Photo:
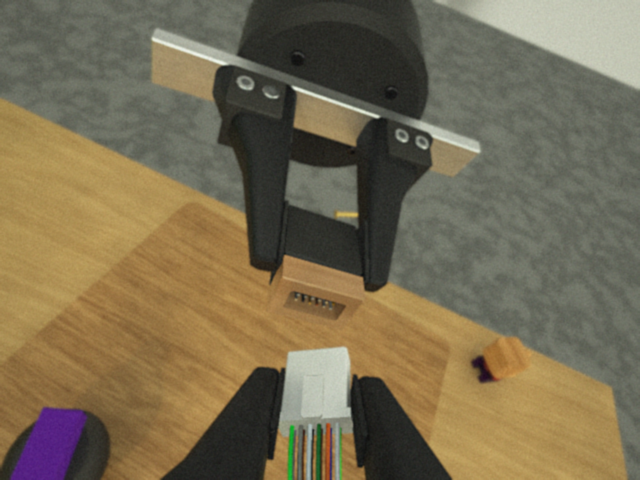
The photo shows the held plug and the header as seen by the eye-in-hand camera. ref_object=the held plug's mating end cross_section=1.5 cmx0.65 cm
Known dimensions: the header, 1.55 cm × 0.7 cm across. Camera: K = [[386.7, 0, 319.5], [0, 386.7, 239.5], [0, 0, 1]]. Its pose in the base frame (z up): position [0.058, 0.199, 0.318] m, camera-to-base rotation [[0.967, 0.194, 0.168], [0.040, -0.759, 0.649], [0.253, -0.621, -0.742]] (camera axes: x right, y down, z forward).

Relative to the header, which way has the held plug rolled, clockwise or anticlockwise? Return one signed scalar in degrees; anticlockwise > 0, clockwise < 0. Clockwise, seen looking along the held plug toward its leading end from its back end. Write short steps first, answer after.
Across its leading end, its midline runs from (290, 358) to (348, 354)
Matched to the header, that would run from (291, 348) to (346, 364)
So it's rolled about 33° anticlockwise
Answer: 33
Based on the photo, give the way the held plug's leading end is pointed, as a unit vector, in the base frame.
[0.06, 0.98, -0.20]
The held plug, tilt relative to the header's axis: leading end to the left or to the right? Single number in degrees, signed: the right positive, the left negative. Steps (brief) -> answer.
Leading end at (319, 356)
10 mm back along its center line: (317, 392)
If it were straight, that would be at (319, 393)
The difference has a component of 2.1 px to the left
At about 4.27 px/mm, that's 2.1 / 4.27 = 0.5 mm
Its back end leans asin(0.5 / 10) = 3° that way, so its leading end points to the right
Answer: 3
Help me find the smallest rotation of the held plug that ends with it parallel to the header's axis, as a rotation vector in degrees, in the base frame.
[1, 1, 3]
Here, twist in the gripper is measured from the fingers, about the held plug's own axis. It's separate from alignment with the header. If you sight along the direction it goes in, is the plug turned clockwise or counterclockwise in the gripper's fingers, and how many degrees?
Counterclockwise, 17 degrees
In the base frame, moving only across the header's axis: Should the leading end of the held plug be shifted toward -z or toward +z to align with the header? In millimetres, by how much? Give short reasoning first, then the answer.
Move to the right ≈ -1.1 mm, along [0.97, 0.05, 0.25]
Move away from the viewer ≈ -7.0 mm, along [0.25, -0.17, -0.95]
z: -1.1 × 0.25 + -7.0 × -0.95 = 6.4 mm
Answer: +z, 6.4 mm
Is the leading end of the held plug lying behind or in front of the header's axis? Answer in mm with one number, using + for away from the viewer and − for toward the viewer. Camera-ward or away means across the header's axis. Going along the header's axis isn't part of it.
7.0
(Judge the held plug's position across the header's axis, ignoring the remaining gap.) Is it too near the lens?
No
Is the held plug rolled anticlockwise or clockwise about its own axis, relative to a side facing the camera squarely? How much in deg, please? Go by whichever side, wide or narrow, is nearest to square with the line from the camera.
Anticlockwise, 13°
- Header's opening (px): (314, 306)
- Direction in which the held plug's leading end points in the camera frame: [0.04, -0.61, 0.79]
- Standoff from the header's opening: 10.6 mm
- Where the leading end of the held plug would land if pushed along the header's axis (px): (319, 323)
